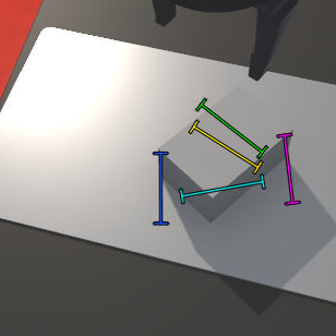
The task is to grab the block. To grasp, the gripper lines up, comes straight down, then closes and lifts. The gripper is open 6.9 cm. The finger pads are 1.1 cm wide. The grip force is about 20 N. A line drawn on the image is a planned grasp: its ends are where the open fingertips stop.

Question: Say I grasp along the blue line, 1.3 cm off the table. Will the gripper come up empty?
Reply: Yes.
